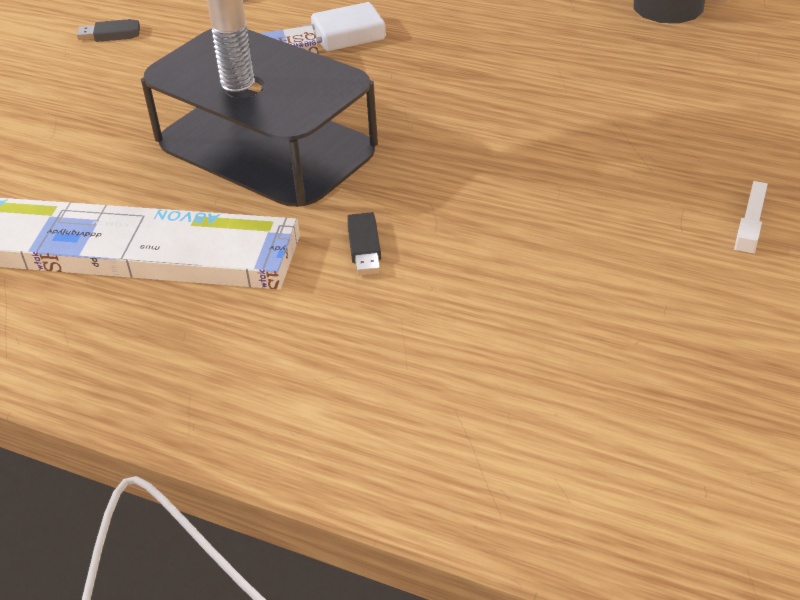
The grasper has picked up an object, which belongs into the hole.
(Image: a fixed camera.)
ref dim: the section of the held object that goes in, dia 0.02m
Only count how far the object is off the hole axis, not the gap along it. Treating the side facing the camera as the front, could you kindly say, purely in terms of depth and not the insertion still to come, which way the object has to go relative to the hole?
Toward the front

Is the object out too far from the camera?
Yes

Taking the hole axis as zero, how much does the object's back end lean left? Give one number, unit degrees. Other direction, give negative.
-1

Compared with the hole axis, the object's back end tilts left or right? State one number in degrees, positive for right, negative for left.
1

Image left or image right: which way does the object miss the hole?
Image left

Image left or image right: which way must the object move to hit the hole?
Image right

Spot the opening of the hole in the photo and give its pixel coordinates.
[244, 86]

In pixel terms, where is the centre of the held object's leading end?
[237, 83]

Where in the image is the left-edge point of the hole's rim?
[226, 88]

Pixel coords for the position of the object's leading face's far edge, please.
[236, 74]

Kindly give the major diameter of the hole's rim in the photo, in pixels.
35 px

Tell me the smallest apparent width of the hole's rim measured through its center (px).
18 px

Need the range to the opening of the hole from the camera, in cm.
65.2 cm

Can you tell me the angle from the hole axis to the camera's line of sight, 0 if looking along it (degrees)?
59°

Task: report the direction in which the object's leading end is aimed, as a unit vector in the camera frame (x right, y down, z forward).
[0.03, 0.72, 0.69]

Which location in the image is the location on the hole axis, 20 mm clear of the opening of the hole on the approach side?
[239, 56]

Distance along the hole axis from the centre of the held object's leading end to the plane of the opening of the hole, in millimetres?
1.3 mm

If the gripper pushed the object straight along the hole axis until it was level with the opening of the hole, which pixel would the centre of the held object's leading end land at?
[238, 85]

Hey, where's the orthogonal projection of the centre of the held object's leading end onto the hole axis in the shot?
[243, 84]
